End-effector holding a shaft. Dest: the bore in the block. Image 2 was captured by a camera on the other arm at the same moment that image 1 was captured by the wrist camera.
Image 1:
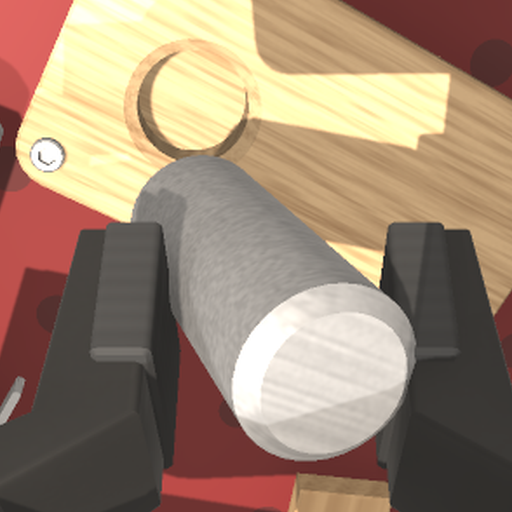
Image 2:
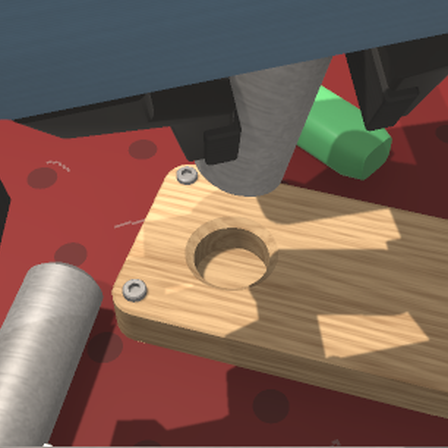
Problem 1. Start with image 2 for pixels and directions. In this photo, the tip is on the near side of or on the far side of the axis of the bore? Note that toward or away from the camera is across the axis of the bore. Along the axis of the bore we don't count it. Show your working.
Image 2: tip at (236,170), bore at (231,252)
Image 1: tip at (195,219), bore at (193,110)
Let g be the gap along the axis, d the offset away from image 2's camera, and s the offset to the right in image 2
s ≈ 0.8 mm
In image 2 it looks 16.1 mm out along the axis: 0.61 g + 0.79 d = 16.1
In image 1 it looks 13.8 mm out along the axis: 0.22 g - 0.94 d + 0.25 s = 13.8
Solving: g = 34.6 mm, d = -6.4 mm
Final answer: near side
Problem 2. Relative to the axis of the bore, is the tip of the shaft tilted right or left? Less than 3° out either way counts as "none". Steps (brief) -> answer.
Tip at (236,170)
20 mm back along its center line: (264,91)
If it were straight, that would be at (237,92)
The difference has a component of 26.5 px right
At about 5.61 px/mm, that's 26.5 / 5.61 = 4.7 mm
Its tail end leans asin(4.7 / 20) = 14° that way, so its tip points left
Final answer: left
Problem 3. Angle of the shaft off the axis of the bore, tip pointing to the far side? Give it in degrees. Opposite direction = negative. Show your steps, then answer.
If it were straight, the shaft would be seen about 44° from end-on
It's seen about 48° from end-on
Its tail end leans 48 - 44 = 4° to the far side, so its tip points to the near side
Final answer: -4
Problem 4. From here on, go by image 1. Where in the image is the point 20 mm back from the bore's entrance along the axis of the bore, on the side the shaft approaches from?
(195,142)
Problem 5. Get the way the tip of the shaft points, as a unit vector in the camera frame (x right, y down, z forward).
[-0.33, -0.43, 0.84]
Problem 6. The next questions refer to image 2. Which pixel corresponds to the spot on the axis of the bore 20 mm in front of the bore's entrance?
(232,195)
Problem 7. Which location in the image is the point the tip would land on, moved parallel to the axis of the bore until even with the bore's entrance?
(235,274)
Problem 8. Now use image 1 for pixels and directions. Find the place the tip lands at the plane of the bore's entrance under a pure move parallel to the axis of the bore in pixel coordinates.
(191,150)
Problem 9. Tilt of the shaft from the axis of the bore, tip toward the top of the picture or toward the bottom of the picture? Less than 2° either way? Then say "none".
none
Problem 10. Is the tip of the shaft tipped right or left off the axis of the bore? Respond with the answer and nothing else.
left
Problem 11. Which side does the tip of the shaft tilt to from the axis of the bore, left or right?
left
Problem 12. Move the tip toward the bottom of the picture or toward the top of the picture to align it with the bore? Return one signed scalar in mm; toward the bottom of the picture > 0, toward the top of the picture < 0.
-6.4
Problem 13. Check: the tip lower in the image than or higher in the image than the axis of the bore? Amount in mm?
6.4 mm lower
